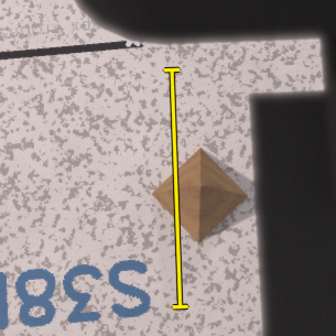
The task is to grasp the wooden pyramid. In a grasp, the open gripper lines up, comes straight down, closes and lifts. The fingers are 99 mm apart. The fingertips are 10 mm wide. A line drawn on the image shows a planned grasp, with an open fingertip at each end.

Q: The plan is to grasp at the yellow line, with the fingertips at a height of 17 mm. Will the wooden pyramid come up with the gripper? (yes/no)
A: no
